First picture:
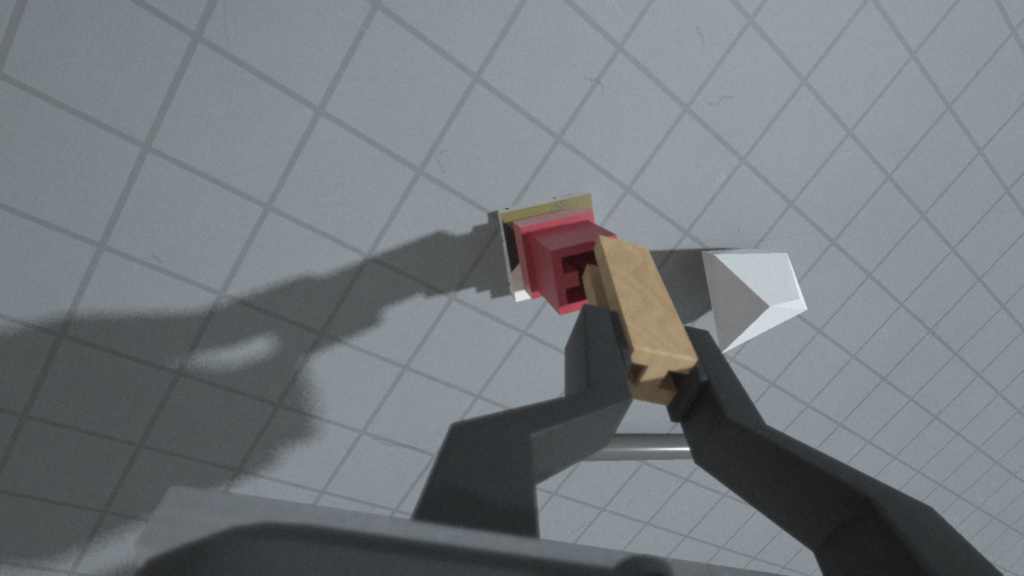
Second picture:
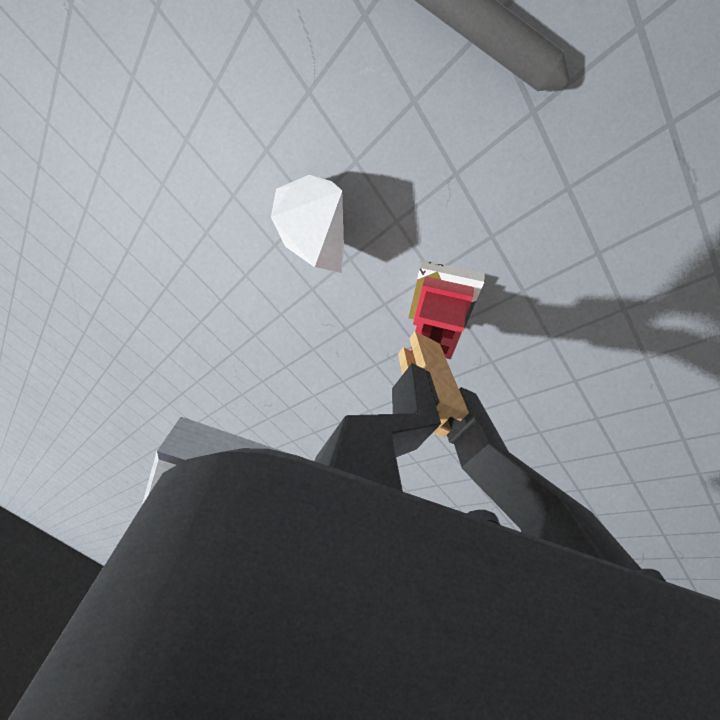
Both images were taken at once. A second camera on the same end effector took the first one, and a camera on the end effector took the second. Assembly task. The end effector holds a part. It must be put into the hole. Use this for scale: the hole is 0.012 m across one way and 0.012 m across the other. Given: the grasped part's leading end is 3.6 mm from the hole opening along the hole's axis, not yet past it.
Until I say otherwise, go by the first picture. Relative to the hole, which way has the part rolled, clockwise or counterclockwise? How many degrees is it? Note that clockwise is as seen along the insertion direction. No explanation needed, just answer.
clockwise, 22.8°
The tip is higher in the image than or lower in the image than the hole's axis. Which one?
higher
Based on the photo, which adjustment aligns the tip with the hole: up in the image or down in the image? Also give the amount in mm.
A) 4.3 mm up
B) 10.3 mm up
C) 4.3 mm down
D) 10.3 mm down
C
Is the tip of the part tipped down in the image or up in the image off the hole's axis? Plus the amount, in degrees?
up, 14.7°
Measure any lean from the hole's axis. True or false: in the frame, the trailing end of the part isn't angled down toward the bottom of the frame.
False
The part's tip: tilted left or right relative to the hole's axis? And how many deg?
right, 13.4°
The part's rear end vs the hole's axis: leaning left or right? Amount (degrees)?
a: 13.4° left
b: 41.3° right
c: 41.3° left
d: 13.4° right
a
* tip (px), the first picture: [613, 261]
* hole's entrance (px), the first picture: [588, 275]
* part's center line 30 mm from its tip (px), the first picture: [641, 345]
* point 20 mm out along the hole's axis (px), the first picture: [625, 304]
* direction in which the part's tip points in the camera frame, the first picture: [0.00, -0.55, 0.83]
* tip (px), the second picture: [418, 348]
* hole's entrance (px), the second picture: [435, 339]
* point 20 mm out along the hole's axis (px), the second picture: [428, 376]
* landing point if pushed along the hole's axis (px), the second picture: [420, 342]
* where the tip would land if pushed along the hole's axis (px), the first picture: [607, 257]
